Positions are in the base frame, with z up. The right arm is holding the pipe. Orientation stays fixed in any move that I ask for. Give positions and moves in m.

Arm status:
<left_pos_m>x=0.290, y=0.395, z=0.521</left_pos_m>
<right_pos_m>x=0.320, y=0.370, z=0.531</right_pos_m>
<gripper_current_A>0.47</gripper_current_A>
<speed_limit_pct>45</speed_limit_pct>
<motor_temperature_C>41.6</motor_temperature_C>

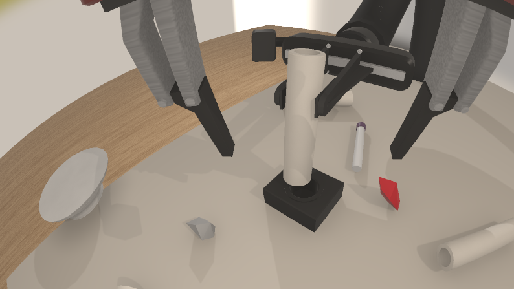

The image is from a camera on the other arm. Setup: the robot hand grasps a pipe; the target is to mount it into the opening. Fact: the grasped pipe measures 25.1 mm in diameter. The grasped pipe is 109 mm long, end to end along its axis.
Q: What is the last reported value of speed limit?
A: 45%
